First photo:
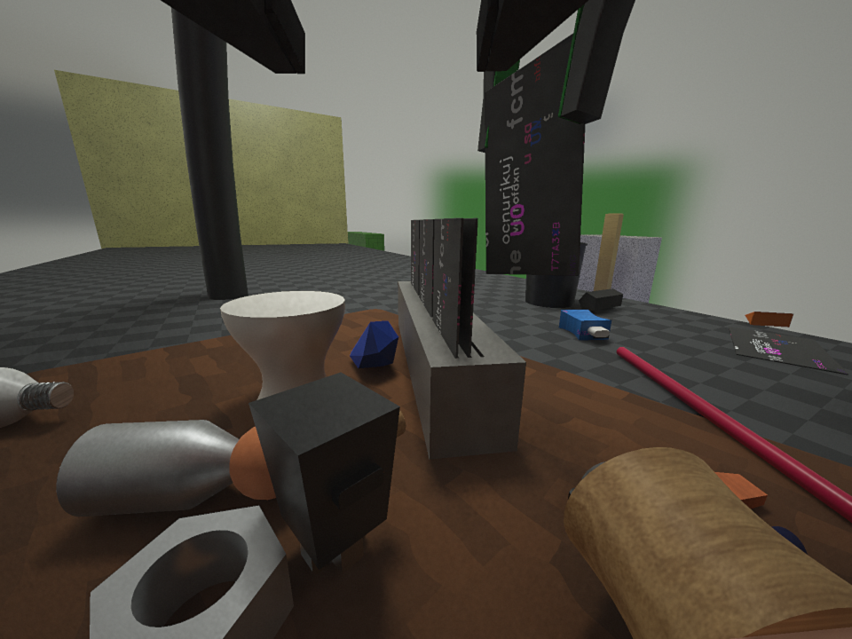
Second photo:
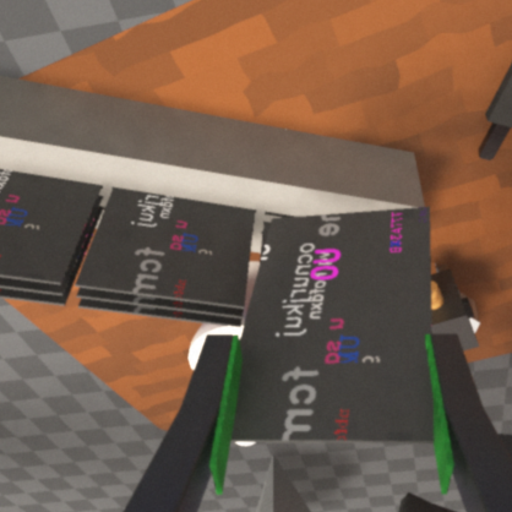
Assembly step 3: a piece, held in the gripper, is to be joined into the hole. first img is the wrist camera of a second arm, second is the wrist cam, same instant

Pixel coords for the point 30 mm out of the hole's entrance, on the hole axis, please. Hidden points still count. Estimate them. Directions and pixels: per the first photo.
[467, 270]
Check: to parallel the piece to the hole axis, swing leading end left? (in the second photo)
Yes
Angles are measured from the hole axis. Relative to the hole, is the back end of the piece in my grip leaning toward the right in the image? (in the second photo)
No
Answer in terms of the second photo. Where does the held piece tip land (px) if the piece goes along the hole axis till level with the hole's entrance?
[346, 166]
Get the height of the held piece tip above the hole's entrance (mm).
27.6
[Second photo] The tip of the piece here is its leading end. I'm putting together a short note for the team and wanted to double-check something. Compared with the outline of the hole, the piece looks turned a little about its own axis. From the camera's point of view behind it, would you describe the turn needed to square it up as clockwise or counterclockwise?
Clockwise
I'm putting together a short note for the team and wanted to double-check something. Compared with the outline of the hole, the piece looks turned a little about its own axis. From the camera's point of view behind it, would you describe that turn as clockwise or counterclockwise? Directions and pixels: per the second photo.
Counterclockwise
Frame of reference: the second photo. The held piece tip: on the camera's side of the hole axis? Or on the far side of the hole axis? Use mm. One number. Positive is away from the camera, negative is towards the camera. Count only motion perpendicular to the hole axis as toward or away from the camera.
-27.0
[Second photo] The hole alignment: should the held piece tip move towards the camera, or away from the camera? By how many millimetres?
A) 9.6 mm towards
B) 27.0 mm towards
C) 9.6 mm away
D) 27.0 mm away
D
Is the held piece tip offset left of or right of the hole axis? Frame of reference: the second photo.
Right
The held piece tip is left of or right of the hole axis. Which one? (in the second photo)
Right
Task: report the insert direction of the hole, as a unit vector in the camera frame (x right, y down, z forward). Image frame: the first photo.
[-0.01, 0.96, 0.29]
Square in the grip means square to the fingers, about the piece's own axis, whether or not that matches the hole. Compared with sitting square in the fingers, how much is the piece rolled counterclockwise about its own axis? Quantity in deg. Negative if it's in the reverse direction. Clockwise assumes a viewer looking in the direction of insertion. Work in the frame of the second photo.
+10
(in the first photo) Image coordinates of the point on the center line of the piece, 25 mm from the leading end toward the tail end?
[526, 218]
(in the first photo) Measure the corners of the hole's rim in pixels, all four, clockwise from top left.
[450, 318], [453, 318], [484, 356], [480, 356]
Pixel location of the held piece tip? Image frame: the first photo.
[525, 274]
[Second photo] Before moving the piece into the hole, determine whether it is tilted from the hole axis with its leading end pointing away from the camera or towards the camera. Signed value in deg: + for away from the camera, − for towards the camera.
0
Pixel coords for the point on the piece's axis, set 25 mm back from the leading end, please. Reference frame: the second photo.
[342, 264]
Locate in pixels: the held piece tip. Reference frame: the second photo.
[348, 213]
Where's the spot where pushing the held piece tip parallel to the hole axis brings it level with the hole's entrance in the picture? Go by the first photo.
[520, 331]
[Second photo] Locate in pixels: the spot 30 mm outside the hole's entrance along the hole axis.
[333, 275]
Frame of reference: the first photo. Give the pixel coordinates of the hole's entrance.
[464, 334]
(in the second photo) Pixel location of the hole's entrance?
[332, 223]
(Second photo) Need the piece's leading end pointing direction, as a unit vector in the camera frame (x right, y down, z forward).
[0.10, -0.74, 0.66]
